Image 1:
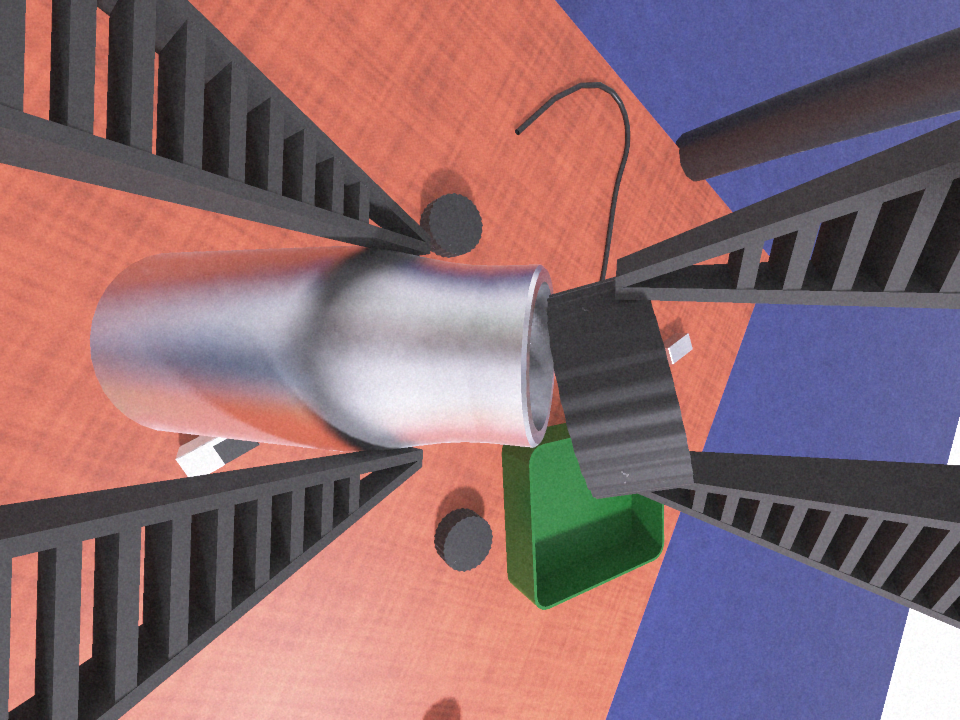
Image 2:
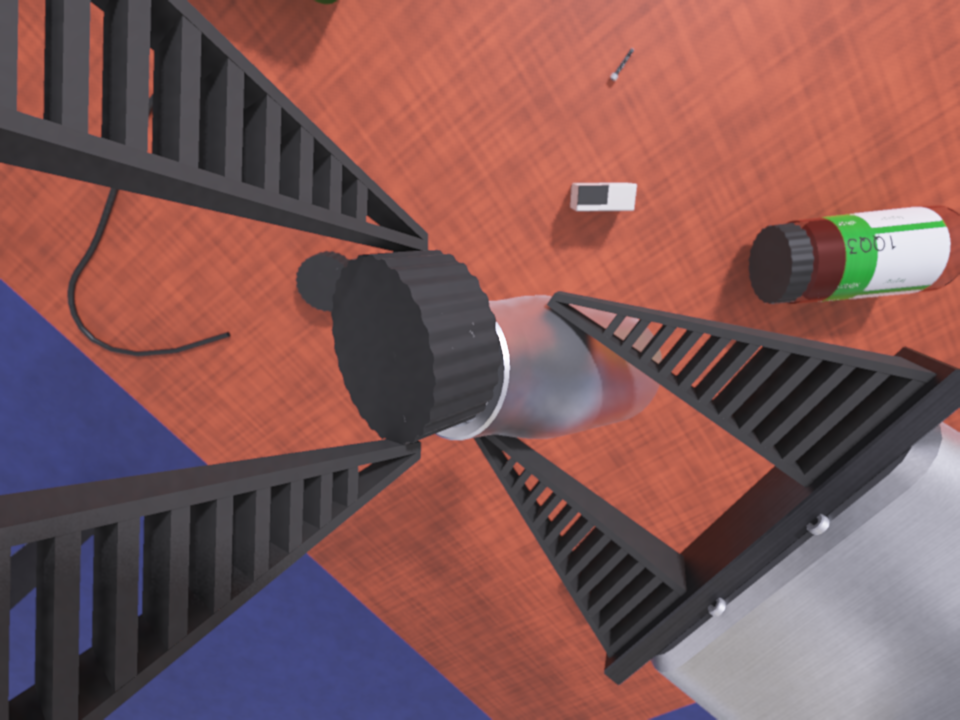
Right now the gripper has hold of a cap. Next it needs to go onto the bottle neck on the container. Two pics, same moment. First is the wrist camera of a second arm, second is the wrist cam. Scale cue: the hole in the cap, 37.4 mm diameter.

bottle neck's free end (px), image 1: (543, 356)
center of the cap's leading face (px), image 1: (575, 393)
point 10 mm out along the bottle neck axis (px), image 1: (595, 358)
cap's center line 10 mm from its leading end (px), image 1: (626, 383)
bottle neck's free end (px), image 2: (448, 368)
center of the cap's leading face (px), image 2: (439, 338)
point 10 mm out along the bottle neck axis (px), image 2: (419, 368)
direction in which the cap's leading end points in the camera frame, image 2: [0.73, -0.21, 0.65]
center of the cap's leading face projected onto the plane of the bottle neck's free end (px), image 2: (457, 339)
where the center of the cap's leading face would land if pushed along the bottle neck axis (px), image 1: (544, 391)
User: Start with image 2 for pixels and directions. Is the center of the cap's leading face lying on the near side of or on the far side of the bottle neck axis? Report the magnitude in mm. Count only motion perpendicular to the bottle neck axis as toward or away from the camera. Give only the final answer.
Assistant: 3 mm to the near side
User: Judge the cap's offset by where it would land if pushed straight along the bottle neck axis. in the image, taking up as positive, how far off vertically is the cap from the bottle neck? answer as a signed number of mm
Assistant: +7 mm
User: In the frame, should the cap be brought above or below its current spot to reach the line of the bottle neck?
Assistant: Below
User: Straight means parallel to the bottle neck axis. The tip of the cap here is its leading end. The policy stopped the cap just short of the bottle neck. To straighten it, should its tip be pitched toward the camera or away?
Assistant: Its tip should be pitched away from the camera.
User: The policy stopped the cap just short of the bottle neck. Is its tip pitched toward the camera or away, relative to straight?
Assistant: Its tip is pitched toward the camera.
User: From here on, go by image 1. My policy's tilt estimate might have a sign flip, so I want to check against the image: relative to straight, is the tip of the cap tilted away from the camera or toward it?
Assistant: The tip is tilted away from the camera.
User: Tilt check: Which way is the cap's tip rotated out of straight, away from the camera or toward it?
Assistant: The tip is rotated 2° away from the camera.
